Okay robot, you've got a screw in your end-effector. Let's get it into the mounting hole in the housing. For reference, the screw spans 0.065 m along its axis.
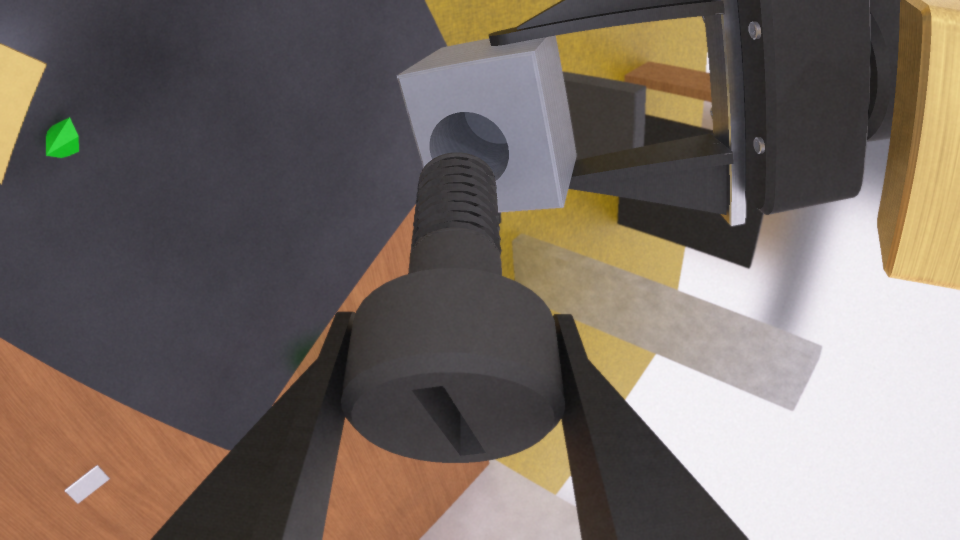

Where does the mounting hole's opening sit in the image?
(468, 150)
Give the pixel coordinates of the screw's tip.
(457, 182)
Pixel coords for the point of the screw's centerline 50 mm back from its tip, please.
(453, 349)
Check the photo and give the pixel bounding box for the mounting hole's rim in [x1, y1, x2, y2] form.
[429, 111, 508, 187]
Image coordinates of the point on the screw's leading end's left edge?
(421, 184)
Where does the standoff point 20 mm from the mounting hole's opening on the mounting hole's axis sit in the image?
(444, 183)
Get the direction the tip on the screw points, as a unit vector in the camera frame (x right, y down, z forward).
[-0.02, -0.73, 0.68]
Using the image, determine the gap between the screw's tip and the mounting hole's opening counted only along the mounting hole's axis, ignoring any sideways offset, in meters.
0.0088 m
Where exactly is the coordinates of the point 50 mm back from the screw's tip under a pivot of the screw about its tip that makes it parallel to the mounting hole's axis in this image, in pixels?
(375, 306)
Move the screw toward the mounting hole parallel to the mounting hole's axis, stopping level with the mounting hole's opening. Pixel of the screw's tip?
(466, 168)
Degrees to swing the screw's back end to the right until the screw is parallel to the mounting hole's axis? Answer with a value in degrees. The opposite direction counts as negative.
-15.4
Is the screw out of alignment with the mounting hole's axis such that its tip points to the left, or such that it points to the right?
left
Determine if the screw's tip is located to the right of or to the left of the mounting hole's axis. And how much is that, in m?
left, 0.0005 m
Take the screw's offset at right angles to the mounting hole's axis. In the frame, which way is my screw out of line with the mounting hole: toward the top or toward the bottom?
bottom
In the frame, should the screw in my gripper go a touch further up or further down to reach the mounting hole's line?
up
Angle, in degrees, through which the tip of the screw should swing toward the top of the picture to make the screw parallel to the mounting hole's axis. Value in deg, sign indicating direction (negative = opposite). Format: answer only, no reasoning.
-11.2
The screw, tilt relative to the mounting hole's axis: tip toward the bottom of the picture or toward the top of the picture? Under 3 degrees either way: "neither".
up
